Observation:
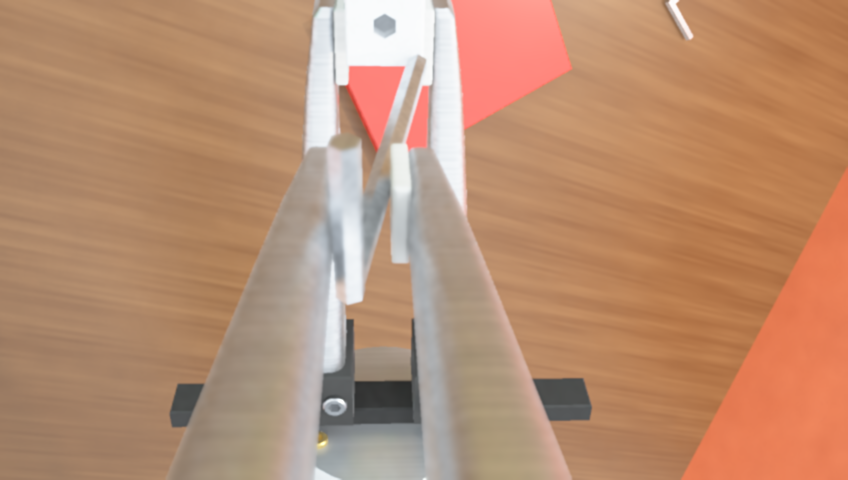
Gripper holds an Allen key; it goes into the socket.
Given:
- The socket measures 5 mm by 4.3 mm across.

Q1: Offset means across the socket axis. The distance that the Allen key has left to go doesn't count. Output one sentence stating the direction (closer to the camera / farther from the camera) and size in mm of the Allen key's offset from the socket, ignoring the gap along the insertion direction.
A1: The Allen key is 7 mm farther from the camera.

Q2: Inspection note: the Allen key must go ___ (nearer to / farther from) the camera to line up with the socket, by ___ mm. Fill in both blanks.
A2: Nearer to, 7 mm

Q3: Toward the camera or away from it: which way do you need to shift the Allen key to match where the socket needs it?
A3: Toward

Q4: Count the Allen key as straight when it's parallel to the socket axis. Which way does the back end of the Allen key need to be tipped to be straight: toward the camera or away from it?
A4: The back end needs to be tipped toward the camera.

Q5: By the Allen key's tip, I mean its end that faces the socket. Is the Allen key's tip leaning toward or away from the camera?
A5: It's leaning toward the camera.

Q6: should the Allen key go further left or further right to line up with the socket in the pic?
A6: further left

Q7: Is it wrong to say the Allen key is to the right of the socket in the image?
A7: No

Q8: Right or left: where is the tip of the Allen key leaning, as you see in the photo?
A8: right
